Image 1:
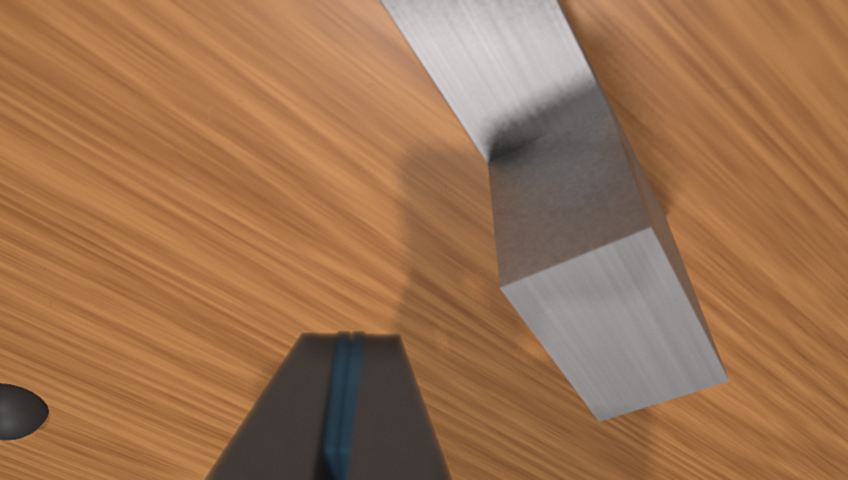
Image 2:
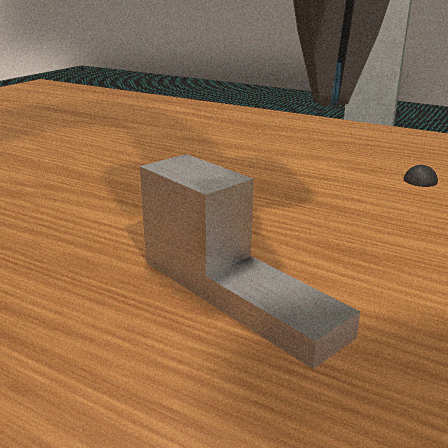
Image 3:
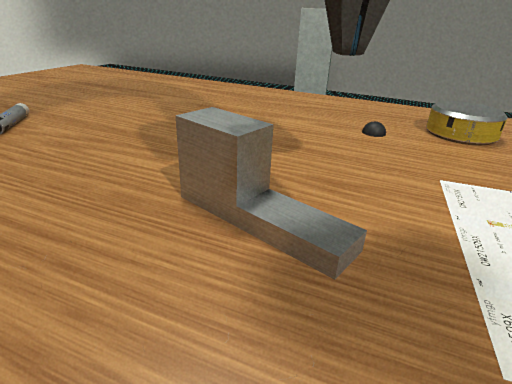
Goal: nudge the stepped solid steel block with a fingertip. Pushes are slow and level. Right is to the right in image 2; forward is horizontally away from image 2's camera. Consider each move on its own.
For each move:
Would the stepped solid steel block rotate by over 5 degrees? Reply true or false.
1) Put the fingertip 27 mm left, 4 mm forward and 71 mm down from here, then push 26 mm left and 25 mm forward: false
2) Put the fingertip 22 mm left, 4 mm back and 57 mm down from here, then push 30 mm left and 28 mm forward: false
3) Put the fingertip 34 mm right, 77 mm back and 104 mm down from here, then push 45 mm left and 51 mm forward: false
